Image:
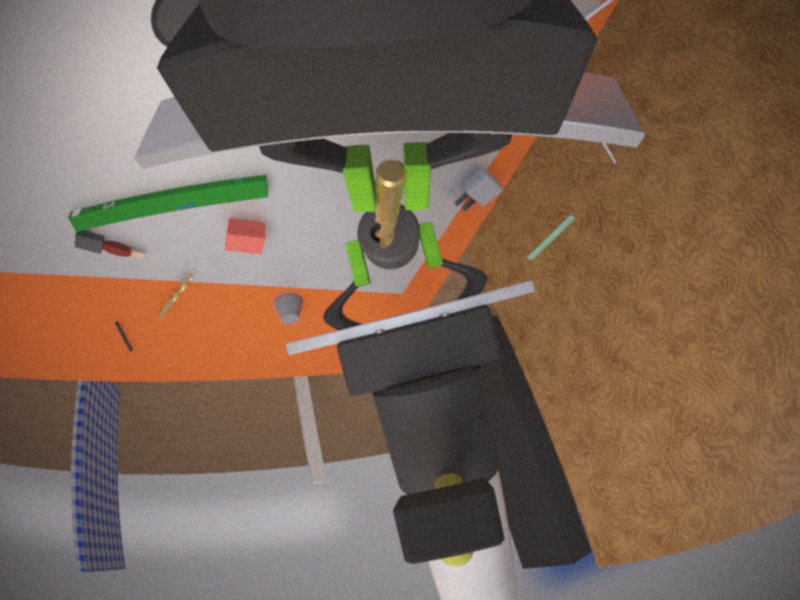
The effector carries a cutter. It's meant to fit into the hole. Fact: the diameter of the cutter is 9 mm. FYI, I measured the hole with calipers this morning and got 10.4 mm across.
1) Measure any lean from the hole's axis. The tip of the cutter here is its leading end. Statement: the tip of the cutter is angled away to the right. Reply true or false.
false

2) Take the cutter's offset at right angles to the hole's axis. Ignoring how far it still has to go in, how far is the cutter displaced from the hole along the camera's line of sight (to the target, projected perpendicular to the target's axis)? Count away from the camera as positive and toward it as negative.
-5 mm
